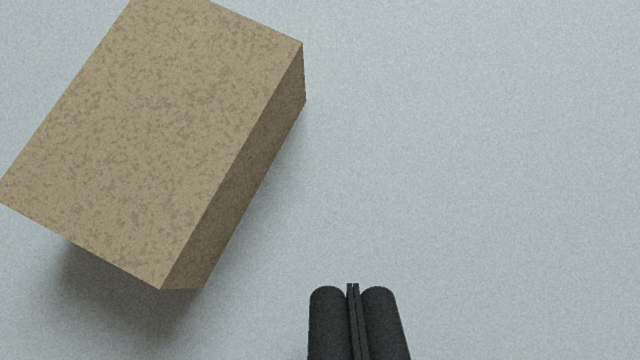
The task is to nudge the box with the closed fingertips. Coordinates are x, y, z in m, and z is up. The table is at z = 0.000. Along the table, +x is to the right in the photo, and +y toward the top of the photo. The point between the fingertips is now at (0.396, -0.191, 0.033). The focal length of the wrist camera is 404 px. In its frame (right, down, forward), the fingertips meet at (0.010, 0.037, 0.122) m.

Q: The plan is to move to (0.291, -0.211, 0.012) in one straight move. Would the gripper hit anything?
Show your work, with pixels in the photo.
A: Path of the gripper's tip: (351, 300) to (41, 358)
Height above the table: 0.033 m to 0.012 m
Nothing is in the way.
Answer: No.

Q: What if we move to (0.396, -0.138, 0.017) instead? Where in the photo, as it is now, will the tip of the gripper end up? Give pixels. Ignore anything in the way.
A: (345, 152)

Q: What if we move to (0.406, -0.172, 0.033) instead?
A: (382, 239)
